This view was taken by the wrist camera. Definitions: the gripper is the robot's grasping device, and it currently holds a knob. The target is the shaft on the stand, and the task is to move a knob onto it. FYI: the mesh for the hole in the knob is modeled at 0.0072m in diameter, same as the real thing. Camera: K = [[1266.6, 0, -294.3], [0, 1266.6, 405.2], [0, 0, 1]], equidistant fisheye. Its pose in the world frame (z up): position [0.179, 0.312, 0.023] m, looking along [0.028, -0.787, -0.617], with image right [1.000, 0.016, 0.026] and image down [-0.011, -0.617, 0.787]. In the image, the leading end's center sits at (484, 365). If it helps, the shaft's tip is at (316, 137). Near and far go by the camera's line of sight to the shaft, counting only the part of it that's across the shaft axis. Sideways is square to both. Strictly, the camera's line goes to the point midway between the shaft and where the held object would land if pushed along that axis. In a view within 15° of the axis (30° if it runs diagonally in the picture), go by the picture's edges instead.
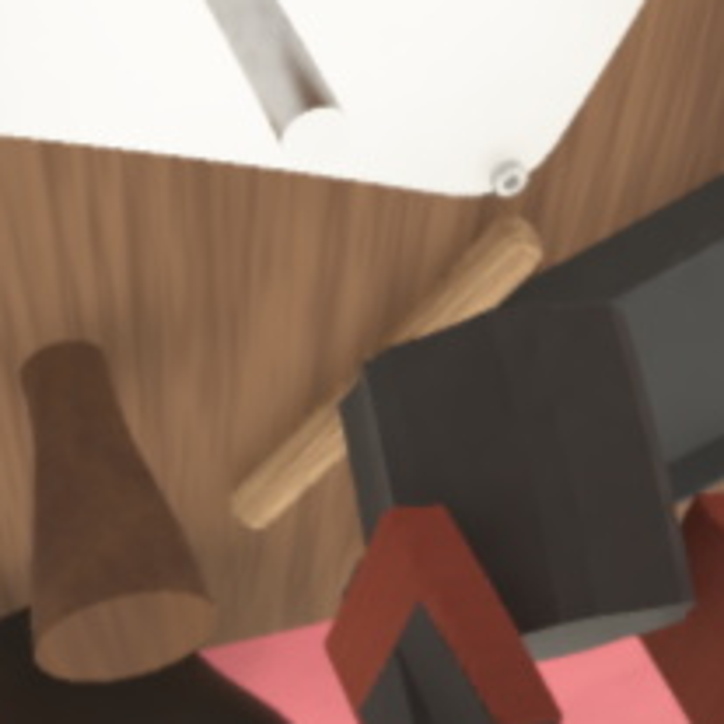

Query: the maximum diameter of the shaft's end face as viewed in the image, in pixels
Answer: 74 px

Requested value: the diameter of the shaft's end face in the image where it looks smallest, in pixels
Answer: 52 px

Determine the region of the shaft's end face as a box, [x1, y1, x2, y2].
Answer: [281, 108, 351, 166]

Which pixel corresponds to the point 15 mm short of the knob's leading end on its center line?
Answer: (525, 547)

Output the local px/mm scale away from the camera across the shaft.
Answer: 7.7

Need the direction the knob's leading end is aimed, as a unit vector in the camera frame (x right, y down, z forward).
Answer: [-0.04, -0.93, 0.36]

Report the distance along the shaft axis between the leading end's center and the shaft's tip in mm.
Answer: 25.3 mm

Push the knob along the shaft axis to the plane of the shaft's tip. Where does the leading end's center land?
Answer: (375, 152)

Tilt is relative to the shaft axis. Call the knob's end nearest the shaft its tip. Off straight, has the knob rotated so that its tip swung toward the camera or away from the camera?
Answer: Toward the camera

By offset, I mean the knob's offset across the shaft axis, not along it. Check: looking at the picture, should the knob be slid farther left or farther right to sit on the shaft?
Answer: Farther left

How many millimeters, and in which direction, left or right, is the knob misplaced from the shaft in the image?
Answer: 4.2 mm, right

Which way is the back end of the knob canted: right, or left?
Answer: It's canted left.

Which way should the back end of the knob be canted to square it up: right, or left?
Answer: It should be canted right.

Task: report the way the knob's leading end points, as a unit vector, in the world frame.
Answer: [-0.02, 0.29, -0.96]

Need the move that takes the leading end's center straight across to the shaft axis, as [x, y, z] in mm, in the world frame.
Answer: [-6.8, 1.2, 0.0]

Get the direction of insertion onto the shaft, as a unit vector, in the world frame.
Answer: [0.00, 0.00, -1.00]

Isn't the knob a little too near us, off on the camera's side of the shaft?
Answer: No

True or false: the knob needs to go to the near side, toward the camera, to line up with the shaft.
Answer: True

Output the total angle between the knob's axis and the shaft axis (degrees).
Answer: 17°
